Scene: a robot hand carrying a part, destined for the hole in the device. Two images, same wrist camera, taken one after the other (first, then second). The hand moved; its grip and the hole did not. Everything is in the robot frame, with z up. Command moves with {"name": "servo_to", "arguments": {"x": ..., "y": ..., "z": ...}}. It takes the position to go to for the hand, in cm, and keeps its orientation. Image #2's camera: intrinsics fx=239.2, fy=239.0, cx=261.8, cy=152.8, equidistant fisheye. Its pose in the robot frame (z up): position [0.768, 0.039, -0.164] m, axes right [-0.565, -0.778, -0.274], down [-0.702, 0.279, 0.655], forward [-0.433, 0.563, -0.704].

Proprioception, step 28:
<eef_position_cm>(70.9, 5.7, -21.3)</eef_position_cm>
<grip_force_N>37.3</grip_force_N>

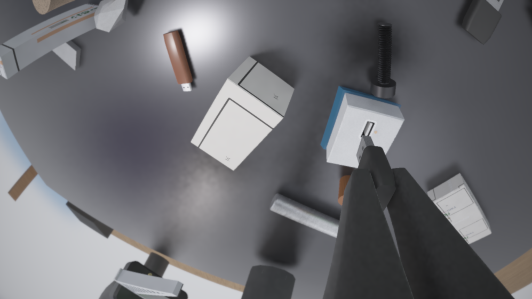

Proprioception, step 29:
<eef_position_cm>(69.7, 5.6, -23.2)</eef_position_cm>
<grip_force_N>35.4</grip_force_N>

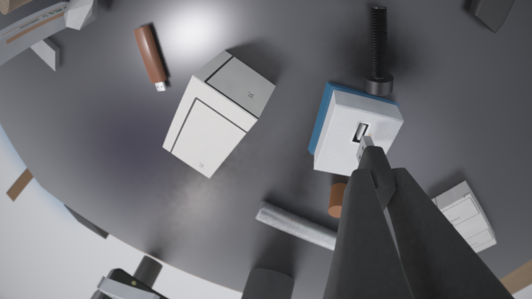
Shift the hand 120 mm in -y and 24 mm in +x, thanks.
{"name": "servo_to", "arguments": {"x": 72.1, "y": -6.4, "z": -23.2}}
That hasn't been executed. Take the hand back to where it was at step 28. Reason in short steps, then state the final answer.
Now at (69.7, 5.6, -23.2)
Move by (1.2, 0.1, 1.9)
x: 69.7 + 1.2 = 70.9
y: 5.6 + 0.1 = 5.7
z: -23.2 + 1.9 = -21.3
=> {"name": "servo_to", "arguments": {"x": 70.9, "y": 5.7, "z": -21.3}}
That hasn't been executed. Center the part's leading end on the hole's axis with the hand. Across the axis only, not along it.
{"name": "servo_to", "arguments": {"x": 69.7, "y": 5.6, "z": -23.2}}
